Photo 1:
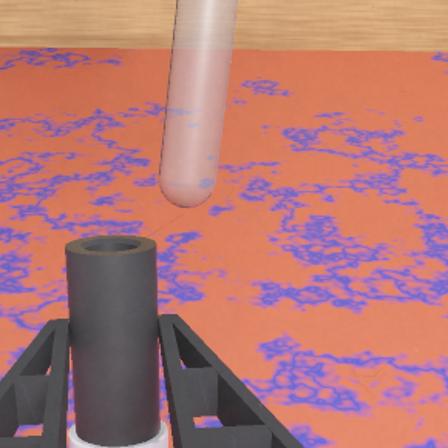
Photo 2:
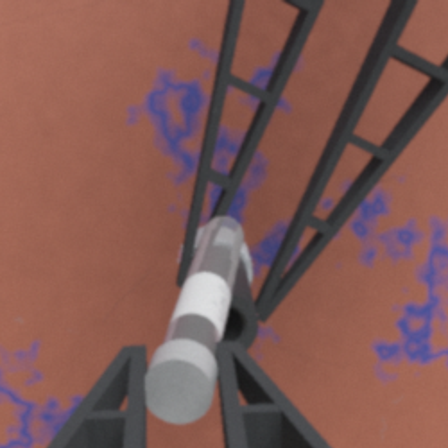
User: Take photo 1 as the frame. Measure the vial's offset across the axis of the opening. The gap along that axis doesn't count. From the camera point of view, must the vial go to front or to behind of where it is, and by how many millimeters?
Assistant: To behind, 24 mm

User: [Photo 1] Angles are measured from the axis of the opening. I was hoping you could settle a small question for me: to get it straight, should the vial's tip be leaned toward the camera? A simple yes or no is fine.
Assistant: No

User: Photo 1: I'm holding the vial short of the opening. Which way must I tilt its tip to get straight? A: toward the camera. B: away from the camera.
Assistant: B

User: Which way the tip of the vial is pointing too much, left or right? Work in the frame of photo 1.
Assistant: It points too much to the left.

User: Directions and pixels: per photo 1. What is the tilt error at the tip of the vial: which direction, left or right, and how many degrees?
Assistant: Left, 7.2°

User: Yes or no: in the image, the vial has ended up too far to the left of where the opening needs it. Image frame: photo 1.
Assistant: No
